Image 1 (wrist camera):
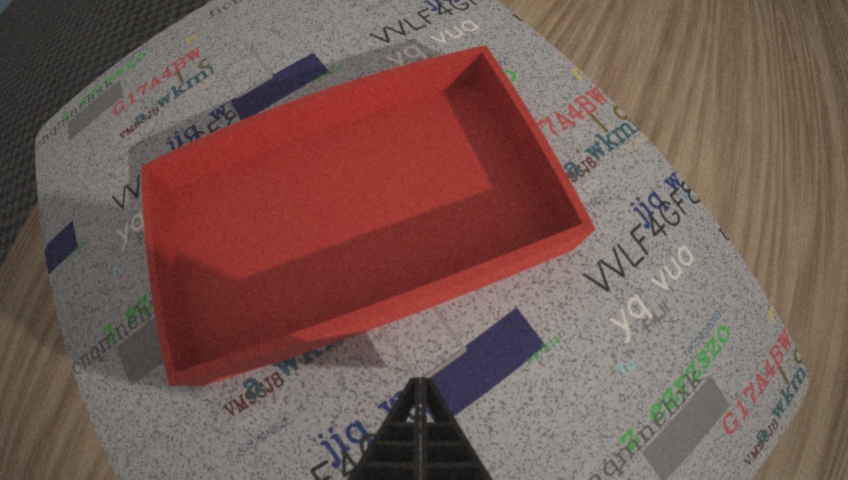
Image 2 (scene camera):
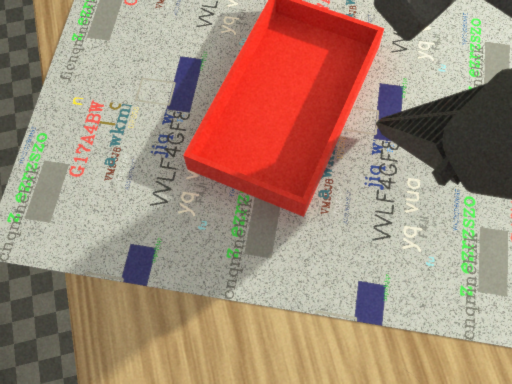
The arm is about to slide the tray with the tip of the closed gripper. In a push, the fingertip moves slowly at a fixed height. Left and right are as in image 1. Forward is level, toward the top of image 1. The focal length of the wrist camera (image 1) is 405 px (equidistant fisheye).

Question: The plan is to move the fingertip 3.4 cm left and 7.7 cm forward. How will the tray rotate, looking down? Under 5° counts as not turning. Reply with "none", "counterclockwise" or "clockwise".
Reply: none

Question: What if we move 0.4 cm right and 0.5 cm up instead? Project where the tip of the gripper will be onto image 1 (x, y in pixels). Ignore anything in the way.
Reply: [434, 389]

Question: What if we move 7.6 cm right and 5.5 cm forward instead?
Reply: [613, 235]
